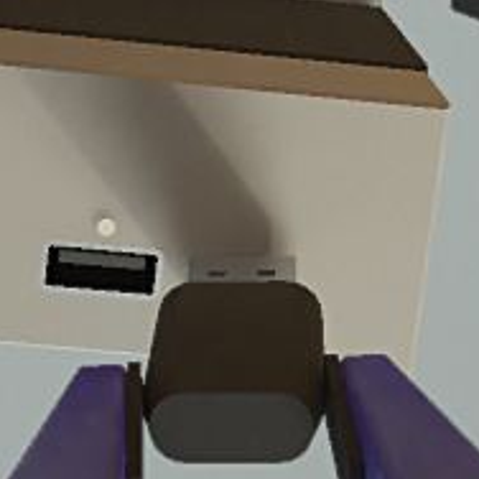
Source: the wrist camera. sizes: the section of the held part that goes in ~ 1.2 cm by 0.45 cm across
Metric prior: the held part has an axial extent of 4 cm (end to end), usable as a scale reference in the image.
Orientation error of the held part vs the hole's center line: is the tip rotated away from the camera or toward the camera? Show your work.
If it were straight, the held part would be seen about 21° from end-on
It's seen about 19° from end-on
Its rear end leans 21 - 19 = 2° toward the camera, so its tip points away from the camera
Answer: Away
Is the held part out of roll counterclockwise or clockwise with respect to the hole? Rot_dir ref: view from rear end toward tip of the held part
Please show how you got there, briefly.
Across its tip, its midline runs from (189, 276) to (297, 275)
Matched to the hole, that would run from (190, 268) to (296, 282)
So it's rolled about 9° counterclockwise
Answer: Counterclockwise
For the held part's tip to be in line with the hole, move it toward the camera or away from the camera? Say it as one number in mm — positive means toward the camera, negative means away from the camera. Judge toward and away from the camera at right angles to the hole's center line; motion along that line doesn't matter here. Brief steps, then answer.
Tip at (243, 275), hole at (101, 270)
Gap along the axis ≈ 0.9 mm
Pushed straight in, it lands at (242, 272)
Its miss has a component of 22.2 px away from the camera
Scale that way ≈ 8.52 px/mm
Offset = 22.2 / 8.52 = 2.6 mm
Answer: 2.6
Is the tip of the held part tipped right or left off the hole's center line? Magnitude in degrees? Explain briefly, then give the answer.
Tip at (243, 275)
30 mm back along its center line: (234, 383)
If it were straight, that would be at (271, 390)
The difference has a component of 35.4 px left
At about 10.56 px/mm, that's 35.4 / 10.56 = 3.4 mm
Its rear end leans asin(3.4 / 30) = 7° that way, so its tip points right
Answer: Right, 7 degrees
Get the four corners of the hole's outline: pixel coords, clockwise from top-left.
(48, 244), (158, 254), (153, 295), (44, 285)
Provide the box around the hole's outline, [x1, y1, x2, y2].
[44, 244, 158, 295]
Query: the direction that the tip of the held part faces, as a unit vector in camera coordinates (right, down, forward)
[0.07, -0.13, 0.99]
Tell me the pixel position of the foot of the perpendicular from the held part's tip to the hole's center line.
(101, 272)
